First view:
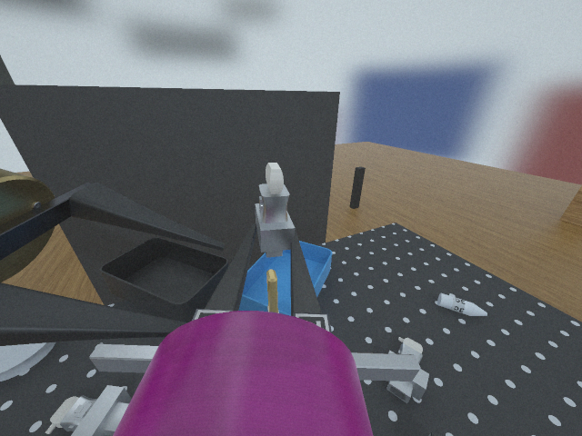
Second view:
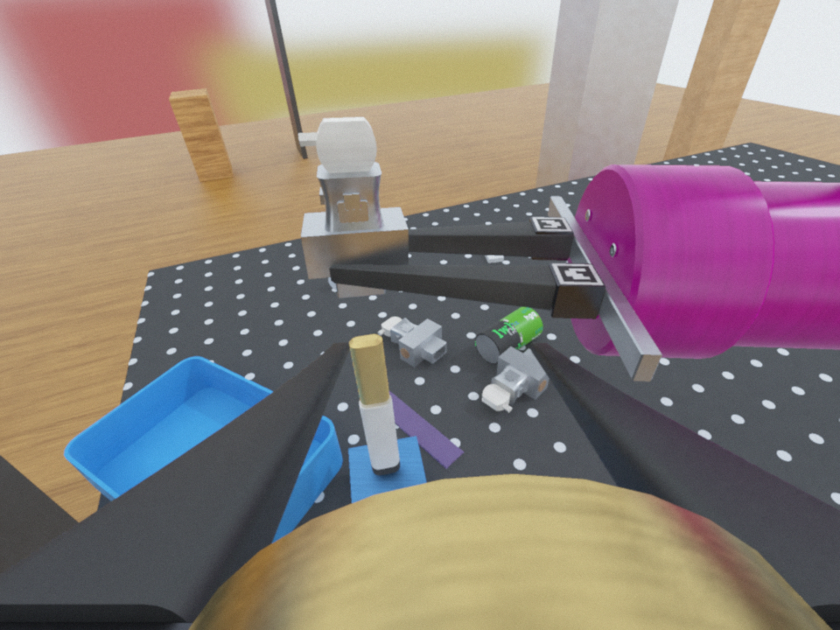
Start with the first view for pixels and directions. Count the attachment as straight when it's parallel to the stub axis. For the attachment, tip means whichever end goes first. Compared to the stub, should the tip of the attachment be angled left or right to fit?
Right.

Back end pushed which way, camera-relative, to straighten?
Away from the camera.

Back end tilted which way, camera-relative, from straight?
Toward the camera.

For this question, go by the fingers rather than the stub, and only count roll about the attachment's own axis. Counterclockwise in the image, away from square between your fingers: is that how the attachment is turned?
Yes

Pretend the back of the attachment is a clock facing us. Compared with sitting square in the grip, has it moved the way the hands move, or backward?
It has moved backward, 13°.

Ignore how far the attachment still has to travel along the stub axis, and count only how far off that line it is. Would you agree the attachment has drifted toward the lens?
Yes

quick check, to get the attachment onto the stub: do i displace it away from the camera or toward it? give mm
away from the camera, 2 mm

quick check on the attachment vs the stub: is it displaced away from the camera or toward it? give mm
toward the camera, 2 mm

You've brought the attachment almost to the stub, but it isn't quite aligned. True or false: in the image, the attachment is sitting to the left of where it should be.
False

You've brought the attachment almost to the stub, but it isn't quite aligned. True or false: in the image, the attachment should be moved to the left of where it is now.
True
